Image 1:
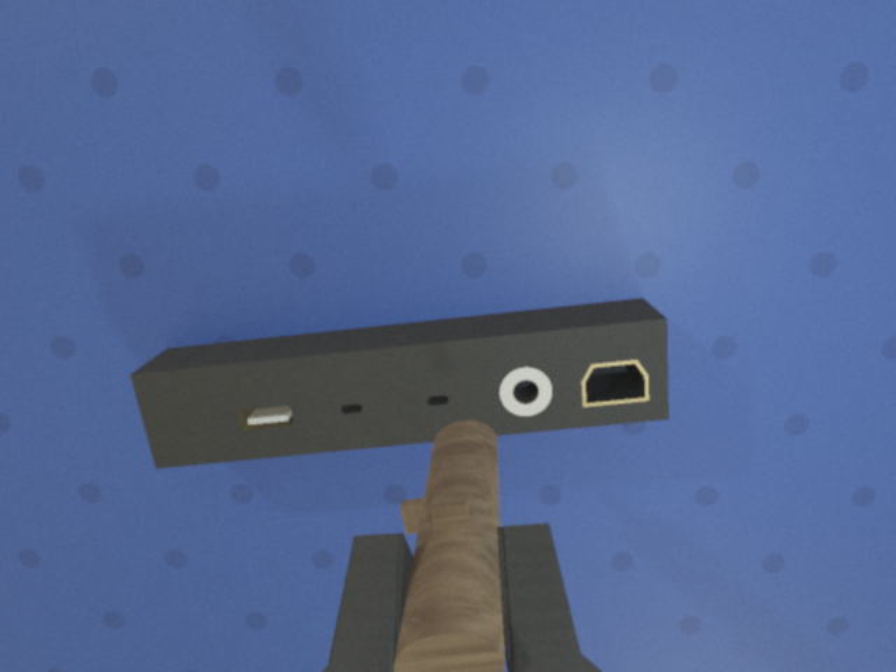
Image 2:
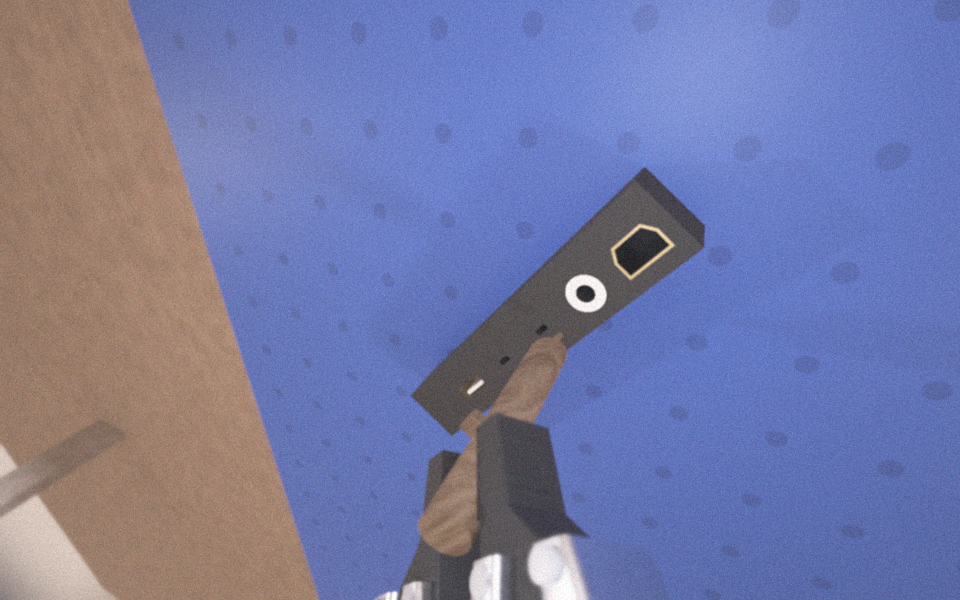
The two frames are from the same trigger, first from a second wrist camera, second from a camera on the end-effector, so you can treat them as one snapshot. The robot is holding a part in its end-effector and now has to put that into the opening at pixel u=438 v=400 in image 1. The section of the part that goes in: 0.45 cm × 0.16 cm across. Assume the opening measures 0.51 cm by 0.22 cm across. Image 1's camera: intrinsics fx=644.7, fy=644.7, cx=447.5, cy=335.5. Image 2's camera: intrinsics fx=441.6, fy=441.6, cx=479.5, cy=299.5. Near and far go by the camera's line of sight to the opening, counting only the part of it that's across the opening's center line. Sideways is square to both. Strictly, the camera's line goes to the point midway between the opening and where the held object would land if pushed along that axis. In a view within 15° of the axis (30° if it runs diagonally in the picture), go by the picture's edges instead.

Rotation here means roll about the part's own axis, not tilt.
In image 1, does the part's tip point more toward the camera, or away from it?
Away
